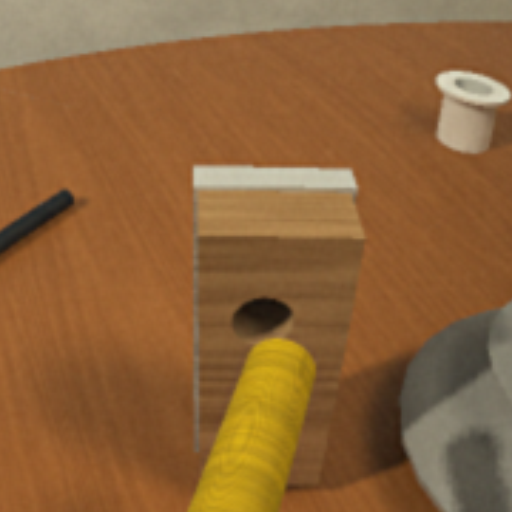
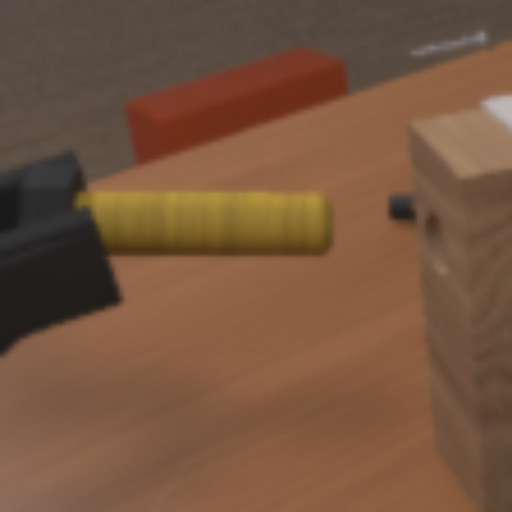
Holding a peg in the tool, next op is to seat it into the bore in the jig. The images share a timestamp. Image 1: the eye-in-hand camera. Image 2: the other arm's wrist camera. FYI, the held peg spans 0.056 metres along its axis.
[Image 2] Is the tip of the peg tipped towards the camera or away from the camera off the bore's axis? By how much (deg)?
12° towards
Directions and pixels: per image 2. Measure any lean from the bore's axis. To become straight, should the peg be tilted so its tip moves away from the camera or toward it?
It should be tilted so its tip moves away from the camera.
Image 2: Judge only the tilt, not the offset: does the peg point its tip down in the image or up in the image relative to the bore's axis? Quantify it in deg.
13° down
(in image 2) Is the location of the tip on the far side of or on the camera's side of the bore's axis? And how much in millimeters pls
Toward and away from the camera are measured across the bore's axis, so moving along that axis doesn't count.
5.5 mm to the camera's side
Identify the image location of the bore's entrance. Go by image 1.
(263, 322)
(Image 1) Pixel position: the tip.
(283, 361)
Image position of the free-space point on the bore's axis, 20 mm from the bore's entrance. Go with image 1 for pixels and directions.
(270, 396)
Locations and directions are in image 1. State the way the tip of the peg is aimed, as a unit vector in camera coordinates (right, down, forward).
[0.28, -0.61, 0.75]
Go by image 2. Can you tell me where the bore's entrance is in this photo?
(436, 243)
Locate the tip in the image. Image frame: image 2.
(332, 225)
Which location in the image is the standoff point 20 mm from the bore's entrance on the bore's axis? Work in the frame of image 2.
(337, 265)
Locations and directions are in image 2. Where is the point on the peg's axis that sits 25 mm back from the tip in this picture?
(198, 224)
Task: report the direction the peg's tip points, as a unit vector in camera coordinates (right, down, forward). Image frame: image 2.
[1.00, 0.01, 0.02]
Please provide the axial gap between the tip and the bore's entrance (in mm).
20.5
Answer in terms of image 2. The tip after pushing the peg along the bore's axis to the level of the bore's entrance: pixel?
(435, 203)
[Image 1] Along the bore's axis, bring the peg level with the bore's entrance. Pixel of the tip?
(274, 285)
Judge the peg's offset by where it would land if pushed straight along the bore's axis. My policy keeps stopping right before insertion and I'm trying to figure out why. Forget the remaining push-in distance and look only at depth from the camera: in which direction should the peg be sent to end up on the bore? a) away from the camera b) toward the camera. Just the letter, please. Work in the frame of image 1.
a
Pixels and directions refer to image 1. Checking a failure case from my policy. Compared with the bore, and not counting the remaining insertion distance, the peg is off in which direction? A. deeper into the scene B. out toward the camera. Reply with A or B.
B
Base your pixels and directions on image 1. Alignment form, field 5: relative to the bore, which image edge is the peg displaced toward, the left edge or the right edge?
Right edge
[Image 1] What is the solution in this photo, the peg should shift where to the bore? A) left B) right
A
